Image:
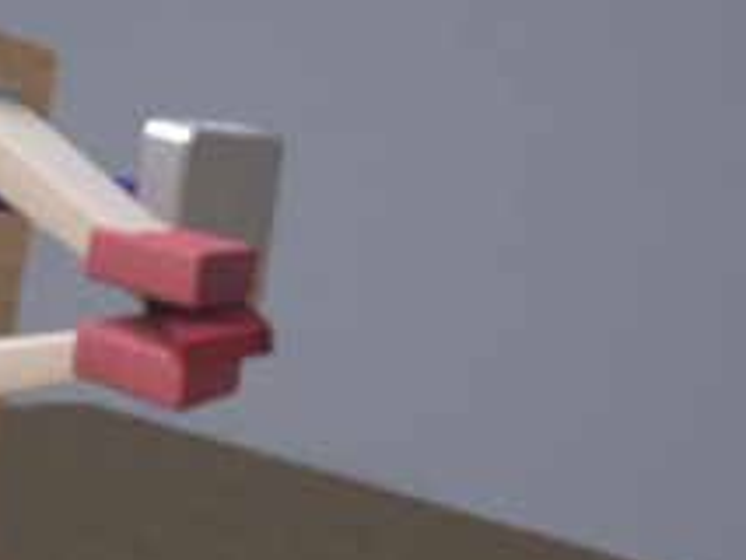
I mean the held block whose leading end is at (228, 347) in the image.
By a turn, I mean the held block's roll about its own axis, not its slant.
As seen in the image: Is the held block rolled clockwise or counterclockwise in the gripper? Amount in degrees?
counterclockwise, 14.8°

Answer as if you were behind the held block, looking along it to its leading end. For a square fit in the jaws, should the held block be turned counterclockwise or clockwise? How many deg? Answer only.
counterclockwise, 14.8°

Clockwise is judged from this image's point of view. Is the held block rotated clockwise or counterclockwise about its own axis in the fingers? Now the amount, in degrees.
counterclockwise, 14.8°

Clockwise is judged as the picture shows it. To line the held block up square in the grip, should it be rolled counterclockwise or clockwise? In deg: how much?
clockwise, 14.8°
